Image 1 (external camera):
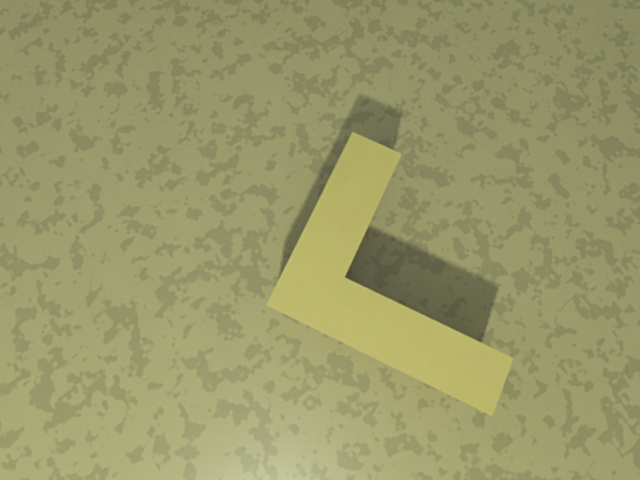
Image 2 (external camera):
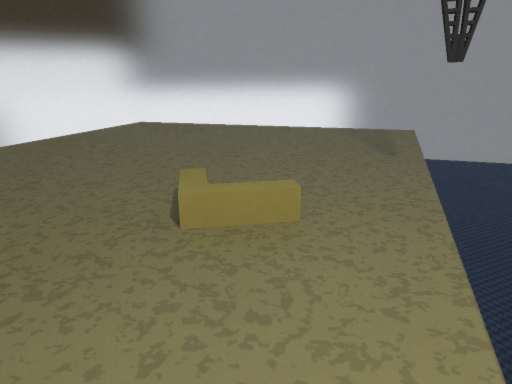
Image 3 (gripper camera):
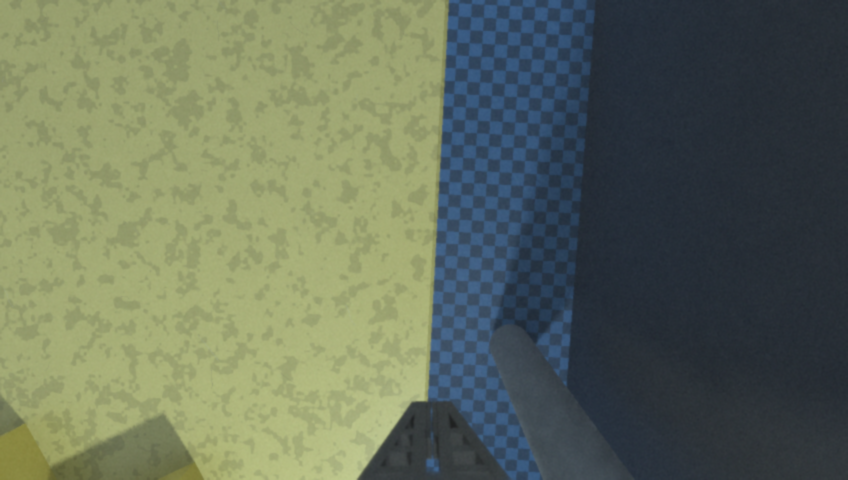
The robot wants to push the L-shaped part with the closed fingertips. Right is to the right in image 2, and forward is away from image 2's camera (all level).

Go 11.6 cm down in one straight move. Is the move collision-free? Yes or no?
Yes
